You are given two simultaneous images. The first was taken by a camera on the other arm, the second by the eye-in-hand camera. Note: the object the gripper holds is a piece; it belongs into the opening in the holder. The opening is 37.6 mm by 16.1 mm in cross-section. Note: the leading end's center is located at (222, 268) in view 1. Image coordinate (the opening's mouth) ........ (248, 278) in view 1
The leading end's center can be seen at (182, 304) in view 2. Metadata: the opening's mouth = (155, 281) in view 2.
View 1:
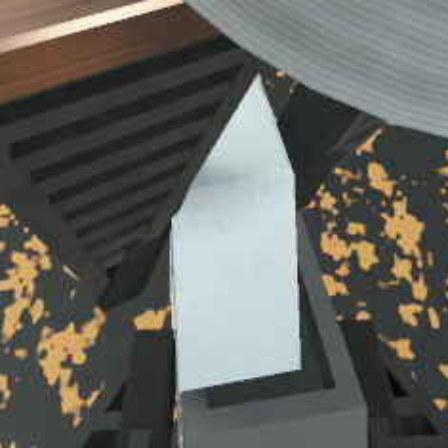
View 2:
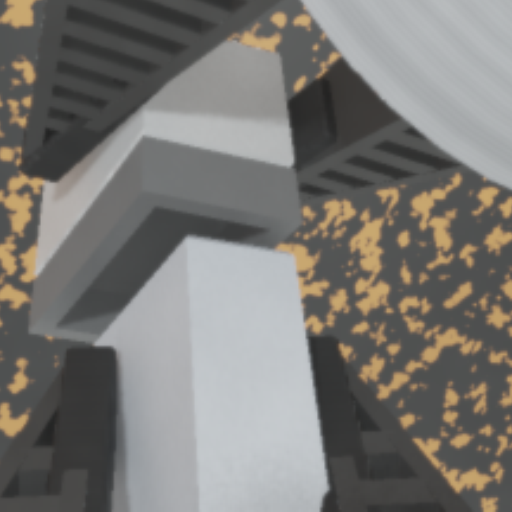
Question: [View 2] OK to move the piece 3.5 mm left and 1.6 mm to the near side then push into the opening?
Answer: Yes. It's already straight, so go ahead.
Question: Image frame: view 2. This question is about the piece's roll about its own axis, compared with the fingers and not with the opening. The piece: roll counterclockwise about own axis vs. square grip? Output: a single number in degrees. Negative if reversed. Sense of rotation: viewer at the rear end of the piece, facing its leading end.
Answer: -25
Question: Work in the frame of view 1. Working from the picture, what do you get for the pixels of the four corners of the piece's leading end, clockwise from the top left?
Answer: (170, 195), (248, 183), (294, 370), (184, 390)
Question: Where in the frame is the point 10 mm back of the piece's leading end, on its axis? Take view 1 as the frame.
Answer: (219, 204)
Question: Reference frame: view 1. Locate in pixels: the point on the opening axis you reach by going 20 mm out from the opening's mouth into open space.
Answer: (245, 148)
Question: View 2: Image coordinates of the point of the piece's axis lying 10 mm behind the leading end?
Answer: (186, 397)
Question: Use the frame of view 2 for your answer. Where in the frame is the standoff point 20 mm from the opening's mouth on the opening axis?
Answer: (155, 479)
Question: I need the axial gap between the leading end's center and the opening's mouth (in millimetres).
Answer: 2.0
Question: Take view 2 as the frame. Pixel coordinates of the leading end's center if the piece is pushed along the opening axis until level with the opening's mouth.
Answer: (181, 286)
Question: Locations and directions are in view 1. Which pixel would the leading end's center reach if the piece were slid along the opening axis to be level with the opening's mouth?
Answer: (222, 281)
